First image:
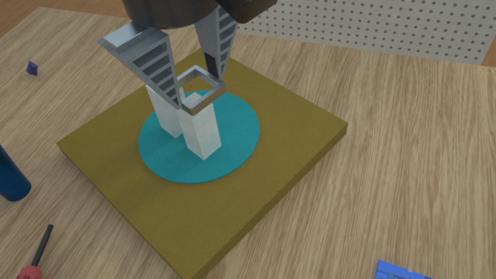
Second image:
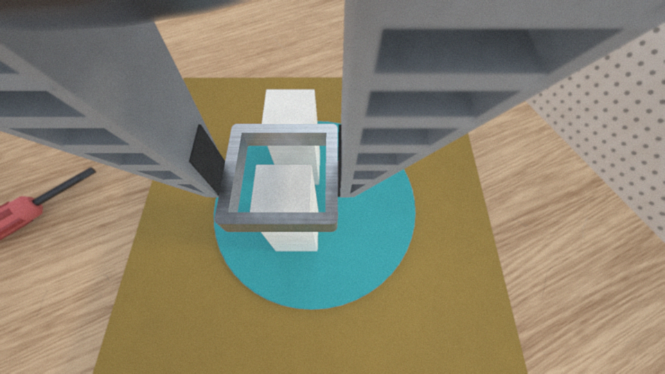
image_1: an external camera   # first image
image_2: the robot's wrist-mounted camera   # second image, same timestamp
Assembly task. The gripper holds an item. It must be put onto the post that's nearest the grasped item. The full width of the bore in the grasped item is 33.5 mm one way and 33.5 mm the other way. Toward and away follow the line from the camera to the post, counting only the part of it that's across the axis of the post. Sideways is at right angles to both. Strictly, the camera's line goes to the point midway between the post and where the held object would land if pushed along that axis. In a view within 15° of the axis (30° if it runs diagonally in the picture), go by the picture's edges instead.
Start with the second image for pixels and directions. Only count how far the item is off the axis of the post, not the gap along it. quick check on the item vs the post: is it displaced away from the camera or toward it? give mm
toward the camera, 4 mm

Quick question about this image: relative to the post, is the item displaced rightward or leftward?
It's displaced rightward.

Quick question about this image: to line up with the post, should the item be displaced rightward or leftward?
It should be displaced leftward.
